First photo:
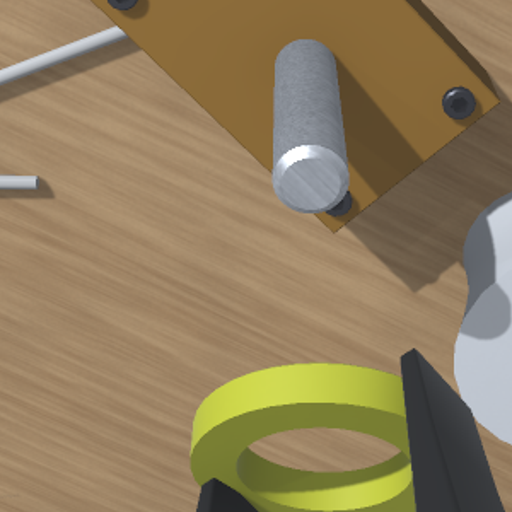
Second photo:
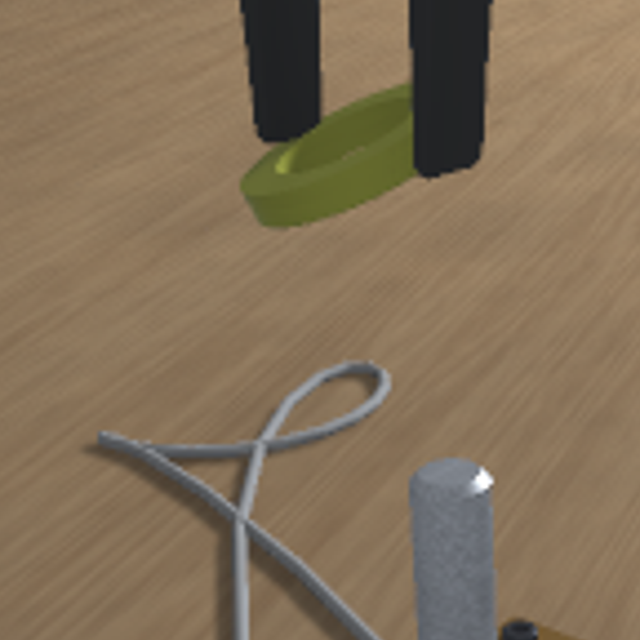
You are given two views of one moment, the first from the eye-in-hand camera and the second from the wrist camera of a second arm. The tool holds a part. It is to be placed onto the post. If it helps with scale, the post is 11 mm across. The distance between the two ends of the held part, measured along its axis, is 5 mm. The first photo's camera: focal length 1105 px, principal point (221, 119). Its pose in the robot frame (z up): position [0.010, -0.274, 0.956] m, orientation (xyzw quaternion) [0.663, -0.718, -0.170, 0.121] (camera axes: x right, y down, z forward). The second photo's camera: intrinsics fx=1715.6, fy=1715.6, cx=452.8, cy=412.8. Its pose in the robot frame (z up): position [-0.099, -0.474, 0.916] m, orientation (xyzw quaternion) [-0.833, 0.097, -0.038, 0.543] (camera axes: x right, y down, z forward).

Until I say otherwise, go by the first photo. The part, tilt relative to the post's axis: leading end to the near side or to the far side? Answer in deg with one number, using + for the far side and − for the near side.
-22
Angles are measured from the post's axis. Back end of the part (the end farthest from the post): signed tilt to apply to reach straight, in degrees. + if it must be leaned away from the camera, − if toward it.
-22°
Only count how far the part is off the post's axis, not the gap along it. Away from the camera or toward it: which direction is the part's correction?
Toward the camera.
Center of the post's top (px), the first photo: (311, 184)
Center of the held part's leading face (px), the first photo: (323, 431)
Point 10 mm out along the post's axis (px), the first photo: (312, 218)
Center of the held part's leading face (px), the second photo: (363, 168)
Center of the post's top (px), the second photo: (449, 472)
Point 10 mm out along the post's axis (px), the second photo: (446, 403)
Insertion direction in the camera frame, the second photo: [0.04, 0.91, 0.41]
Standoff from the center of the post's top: 42.3 mm
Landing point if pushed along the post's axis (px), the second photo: (383, 480)
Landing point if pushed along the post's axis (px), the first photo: (314, 238)
